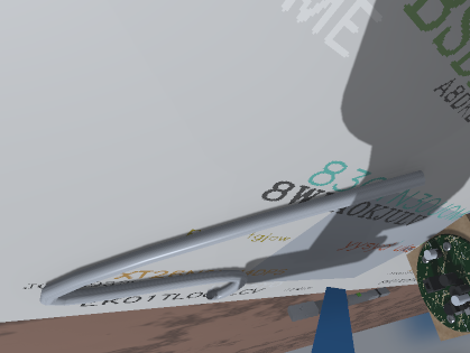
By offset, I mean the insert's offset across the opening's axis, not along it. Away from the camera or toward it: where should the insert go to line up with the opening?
Toward it
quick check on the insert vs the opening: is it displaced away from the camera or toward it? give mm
away from the camera, 1.9 mm
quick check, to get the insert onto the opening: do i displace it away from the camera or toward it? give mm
toward the camera, 1.9 mm
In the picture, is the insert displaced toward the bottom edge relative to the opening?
No
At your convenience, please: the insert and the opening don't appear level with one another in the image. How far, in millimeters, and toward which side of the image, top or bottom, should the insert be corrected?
Toward the bottom, 2.0 mm
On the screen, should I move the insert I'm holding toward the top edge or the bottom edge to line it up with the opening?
bottom
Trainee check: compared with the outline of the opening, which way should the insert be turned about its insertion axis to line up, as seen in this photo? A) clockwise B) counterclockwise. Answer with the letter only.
A
